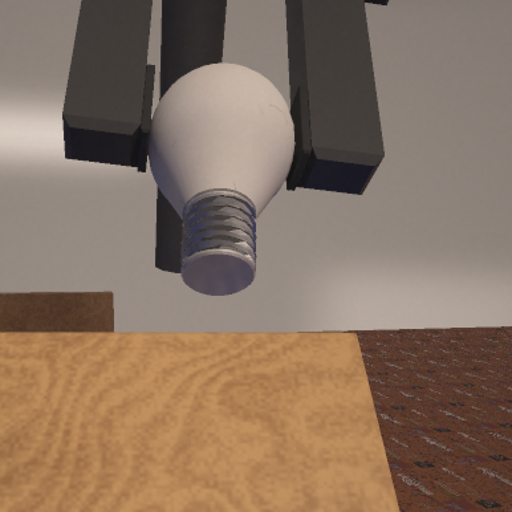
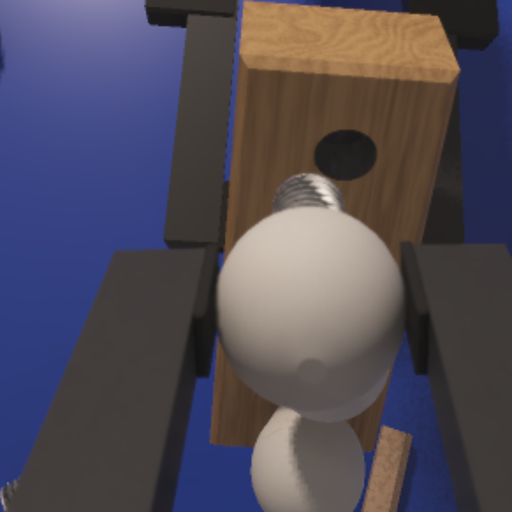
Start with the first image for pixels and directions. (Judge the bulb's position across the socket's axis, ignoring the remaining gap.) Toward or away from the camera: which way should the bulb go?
Away from the camera
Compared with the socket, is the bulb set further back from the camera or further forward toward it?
Further forward
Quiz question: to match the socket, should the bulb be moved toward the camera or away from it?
Away from it
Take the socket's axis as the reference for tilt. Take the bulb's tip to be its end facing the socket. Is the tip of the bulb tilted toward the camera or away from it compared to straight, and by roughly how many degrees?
Away from the camera, 11°
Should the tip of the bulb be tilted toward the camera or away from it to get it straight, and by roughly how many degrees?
Toward the camera, 11°
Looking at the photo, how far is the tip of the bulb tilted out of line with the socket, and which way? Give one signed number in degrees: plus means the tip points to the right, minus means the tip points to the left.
-3°
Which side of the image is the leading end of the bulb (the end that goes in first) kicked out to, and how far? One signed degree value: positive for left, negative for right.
3°
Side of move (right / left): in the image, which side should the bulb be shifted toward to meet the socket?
Left
